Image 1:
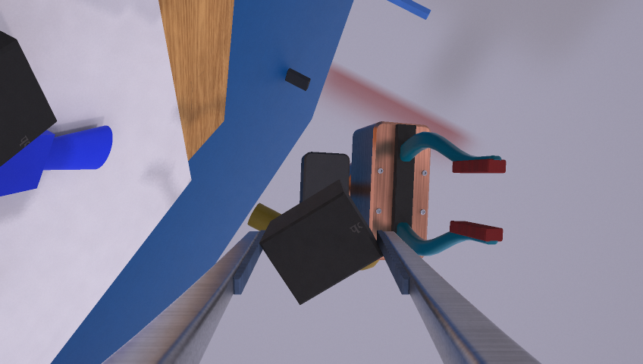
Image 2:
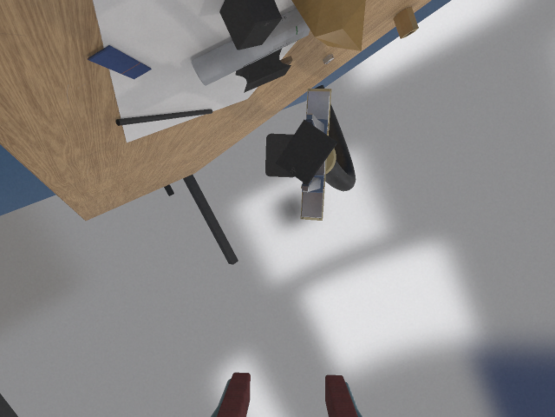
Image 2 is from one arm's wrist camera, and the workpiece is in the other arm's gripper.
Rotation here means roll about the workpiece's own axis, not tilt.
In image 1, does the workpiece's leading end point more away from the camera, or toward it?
Away
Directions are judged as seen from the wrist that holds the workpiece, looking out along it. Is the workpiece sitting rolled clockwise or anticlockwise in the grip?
Anticlockwise
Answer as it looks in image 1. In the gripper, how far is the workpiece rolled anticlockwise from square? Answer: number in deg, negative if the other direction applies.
+31.8
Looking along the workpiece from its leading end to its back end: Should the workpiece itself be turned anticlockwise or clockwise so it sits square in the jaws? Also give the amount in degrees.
31.8 degrees anticlockwise
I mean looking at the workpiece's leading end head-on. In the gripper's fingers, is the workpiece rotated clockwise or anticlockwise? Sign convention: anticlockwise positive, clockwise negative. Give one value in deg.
-31.8
